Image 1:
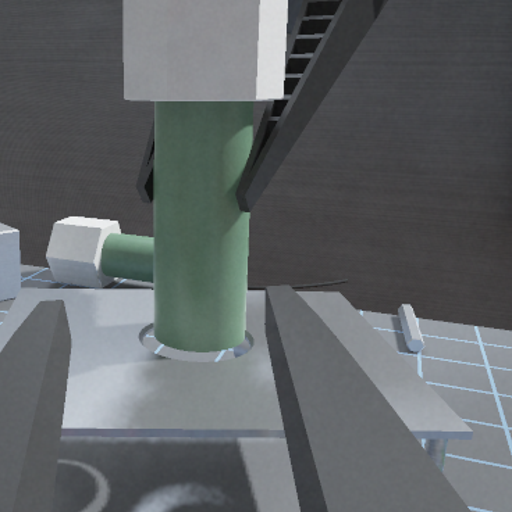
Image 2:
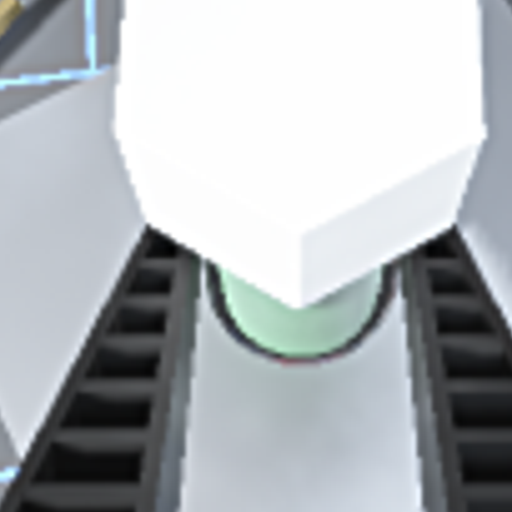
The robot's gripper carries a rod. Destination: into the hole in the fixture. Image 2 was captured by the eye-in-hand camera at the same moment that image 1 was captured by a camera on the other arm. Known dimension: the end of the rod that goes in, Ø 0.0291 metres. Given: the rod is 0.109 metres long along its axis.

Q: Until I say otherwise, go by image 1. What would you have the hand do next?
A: It's lined up and straight, so slide it straight in.
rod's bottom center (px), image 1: [199, 334]
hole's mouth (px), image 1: [196, 337]
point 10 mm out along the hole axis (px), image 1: [197, 307]
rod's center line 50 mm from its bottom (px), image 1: [202, 179]
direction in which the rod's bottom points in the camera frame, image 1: [0.00, 0.97, 0.24]
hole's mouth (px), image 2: [302, 268]
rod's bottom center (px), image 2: [301, 278]
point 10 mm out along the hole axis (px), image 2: [300, 254]
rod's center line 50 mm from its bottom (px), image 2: [301, 196]
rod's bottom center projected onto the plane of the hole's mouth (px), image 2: [301, 279]
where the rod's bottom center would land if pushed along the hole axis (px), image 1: [199, 335]
